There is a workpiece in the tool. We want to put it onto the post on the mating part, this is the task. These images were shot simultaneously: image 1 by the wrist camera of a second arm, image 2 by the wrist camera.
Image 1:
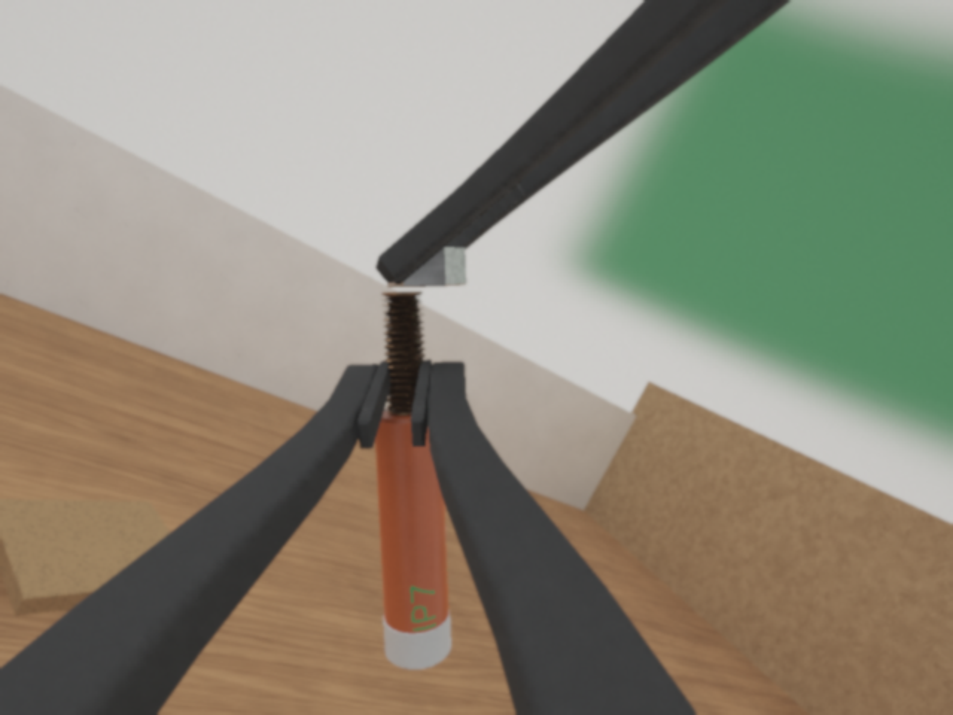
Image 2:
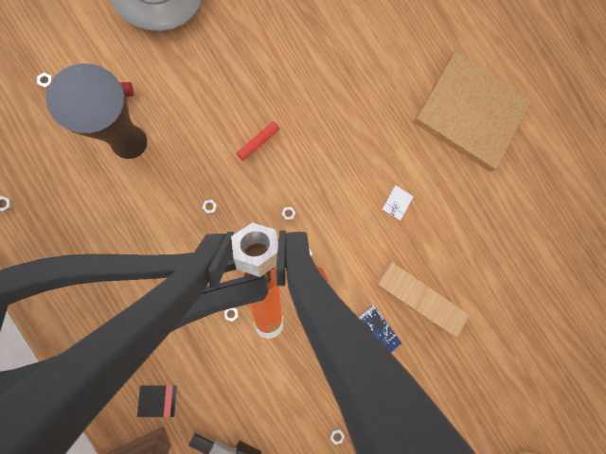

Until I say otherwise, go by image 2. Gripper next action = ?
Shift the workpiece 4.6 mm to the far side. Then slide it straight on.
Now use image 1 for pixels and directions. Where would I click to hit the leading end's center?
(427, 286)
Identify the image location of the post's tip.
(402, 291)
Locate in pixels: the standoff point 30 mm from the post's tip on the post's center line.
(394, 123)
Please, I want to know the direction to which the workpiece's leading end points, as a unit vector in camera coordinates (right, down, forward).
[0.03, 0.99, 0.13]
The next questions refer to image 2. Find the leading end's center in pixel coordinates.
(257, 255)
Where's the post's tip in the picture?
(254, 244)
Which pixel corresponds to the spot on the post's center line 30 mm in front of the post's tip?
(242, 178)
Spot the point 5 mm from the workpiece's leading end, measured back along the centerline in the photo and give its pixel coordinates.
(255, 246)
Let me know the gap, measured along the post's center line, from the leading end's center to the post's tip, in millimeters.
0.8 mm
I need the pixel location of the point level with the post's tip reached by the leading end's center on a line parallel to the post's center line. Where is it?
(257, 256)
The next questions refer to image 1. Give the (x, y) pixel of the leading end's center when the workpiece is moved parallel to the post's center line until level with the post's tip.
(427, 290)
